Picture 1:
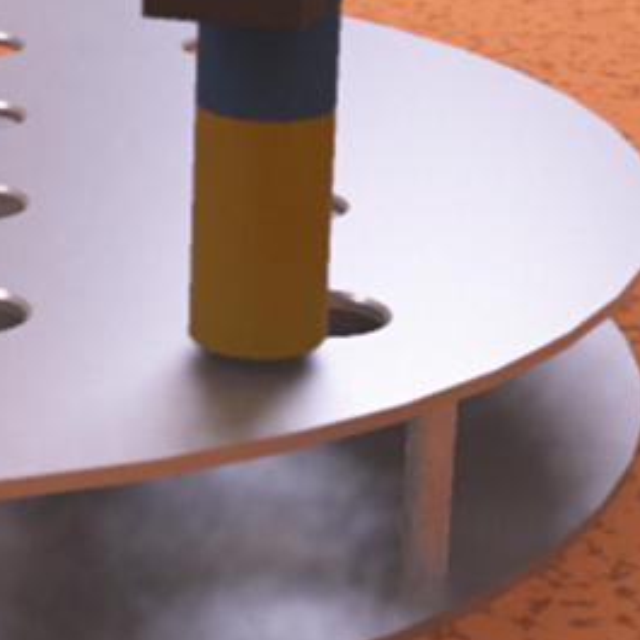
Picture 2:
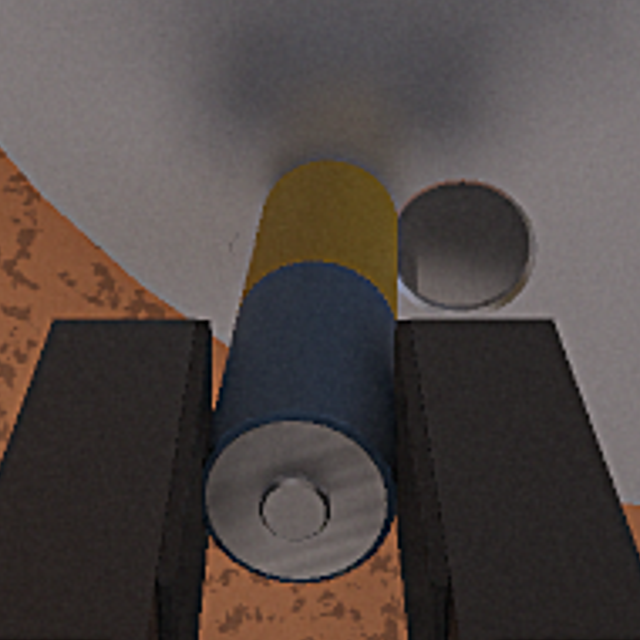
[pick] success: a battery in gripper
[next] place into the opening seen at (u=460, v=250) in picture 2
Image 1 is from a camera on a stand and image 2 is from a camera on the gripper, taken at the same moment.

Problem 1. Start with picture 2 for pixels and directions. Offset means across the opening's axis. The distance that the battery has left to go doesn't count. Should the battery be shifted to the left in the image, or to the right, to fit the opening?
It should be shifted to the right.

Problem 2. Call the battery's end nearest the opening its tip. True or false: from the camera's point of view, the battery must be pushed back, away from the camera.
True

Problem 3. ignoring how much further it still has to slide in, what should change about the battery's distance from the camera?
make it farther

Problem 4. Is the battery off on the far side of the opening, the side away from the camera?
No
